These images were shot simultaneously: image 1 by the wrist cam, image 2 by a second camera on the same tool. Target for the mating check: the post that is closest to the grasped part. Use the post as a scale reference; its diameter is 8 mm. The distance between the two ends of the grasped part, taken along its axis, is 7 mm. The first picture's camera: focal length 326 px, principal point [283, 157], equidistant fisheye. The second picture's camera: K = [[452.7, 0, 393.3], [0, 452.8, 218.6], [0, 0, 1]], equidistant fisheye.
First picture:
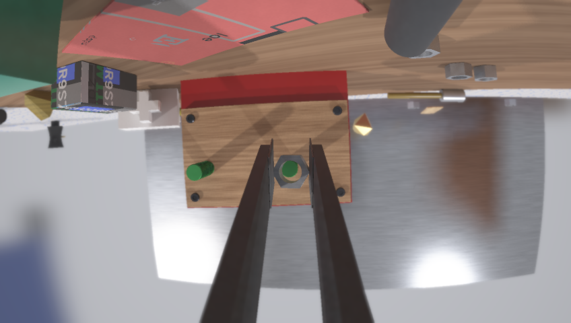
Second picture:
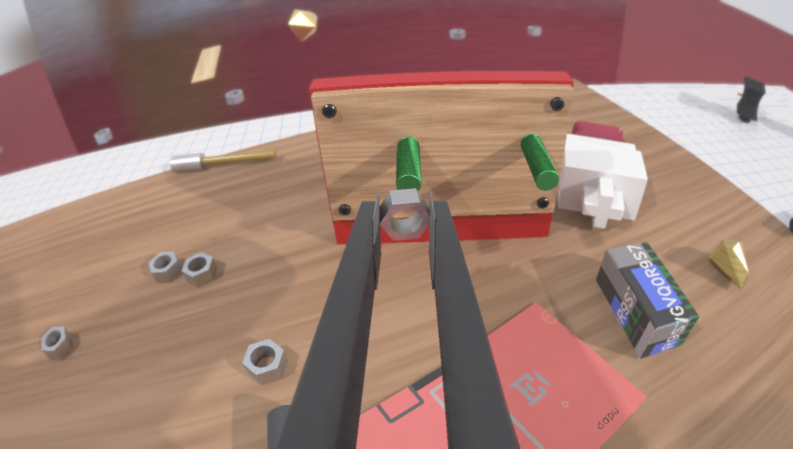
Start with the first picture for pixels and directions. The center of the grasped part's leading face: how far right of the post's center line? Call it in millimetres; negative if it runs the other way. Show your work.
Leading end at [292, 170], post at [289, 168]
Gap along the axis ≈ 10.3 mm
Pushed straight on, it lands at [292, 168]
Its miss has a component of 3.8 px right
Scale that way ≈ 2.27 px/mm
Offset = 3.8 / 2.27 = 1.7 mm
Final answer: 1.7

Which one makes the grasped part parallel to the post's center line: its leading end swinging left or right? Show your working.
Leading end at [292, 170]
10 mm back along its center line: [289, 172]
If it were straight, that would be at [292, 172]
The difference has a component of 3.6 px left
At about 2.64 px/mm, that's 3.6 / 2.64 = 1.4 mm
Its back end leans asin(1.4 / 10) = 8° that way, so its leading end points right
Final answer: left

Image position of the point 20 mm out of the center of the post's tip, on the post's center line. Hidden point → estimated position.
[288, 173]

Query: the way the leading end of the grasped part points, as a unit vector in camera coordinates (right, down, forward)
[0.17, -0.06, 0.98]

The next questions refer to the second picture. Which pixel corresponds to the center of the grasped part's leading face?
[403, 207]

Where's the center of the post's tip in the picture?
[408, 185]

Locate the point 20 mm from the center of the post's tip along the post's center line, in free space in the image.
[408, 228]

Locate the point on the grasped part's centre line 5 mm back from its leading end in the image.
[405, 217]

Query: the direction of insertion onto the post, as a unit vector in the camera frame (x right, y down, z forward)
[0.02, -0.63, 0.77]

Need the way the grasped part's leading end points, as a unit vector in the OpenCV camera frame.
[-0.11, -0.62, 0.77]

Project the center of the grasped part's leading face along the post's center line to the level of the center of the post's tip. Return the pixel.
[403, 186]

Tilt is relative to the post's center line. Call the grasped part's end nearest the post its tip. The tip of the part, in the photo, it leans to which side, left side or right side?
left
